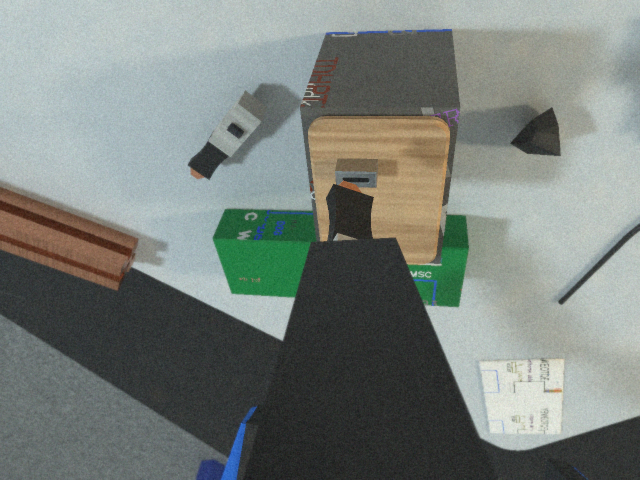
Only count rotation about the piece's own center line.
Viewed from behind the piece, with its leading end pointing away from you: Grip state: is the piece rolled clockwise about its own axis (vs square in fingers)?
Yes

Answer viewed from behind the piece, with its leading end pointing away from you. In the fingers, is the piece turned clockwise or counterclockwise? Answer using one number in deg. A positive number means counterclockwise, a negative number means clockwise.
-26
